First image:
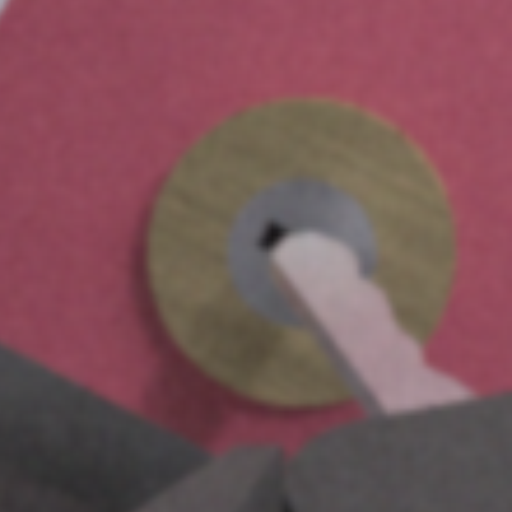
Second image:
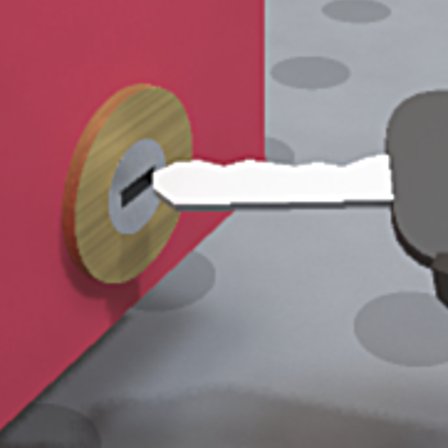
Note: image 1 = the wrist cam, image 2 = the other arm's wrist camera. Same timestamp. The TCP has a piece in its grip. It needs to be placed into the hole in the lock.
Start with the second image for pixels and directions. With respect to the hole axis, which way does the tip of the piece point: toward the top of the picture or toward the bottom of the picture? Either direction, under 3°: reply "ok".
Down
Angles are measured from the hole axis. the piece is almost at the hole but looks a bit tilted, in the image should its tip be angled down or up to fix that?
its tip should be angled up.
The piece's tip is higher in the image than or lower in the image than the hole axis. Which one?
Higher
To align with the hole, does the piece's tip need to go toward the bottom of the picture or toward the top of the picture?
Down
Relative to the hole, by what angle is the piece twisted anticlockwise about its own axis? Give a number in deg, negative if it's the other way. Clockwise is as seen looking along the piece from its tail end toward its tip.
26.9
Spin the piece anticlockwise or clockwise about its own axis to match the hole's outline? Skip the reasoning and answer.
Clockwise
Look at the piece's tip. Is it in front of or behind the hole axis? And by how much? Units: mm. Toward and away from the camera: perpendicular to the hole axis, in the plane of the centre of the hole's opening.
1 mm in front
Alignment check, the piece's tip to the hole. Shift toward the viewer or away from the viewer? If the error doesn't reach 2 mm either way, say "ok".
ok
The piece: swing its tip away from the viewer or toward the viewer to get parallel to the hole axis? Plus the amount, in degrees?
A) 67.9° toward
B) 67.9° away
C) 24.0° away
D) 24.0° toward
C
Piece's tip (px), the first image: (301, 246)
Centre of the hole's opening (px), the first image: (302, 253)
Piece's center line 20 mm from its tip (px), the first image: (383, 350)
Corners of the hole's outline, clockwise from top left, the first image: (269, 218), (348, 260), (334, 287), (255, 245)
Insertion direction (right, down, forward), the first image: [0.00, -0.02, 1.00]
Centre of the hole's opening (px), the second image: (138, 186)
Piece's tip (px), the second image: (154, 184)
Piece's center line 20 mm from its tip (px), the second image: (304, 181)
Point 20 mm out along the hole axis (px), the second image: (267, 225)
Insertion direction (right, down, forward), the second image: [-0.89, -0.24, 0.40]
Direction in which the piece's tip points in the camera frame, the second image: [-1.00, 0.02, -0.02]
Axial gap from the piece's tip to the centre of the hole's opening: 3 mm
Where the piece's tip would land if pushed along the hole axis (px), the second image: (136, 179)
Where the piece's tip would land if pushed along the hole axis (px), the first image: (306, 238)
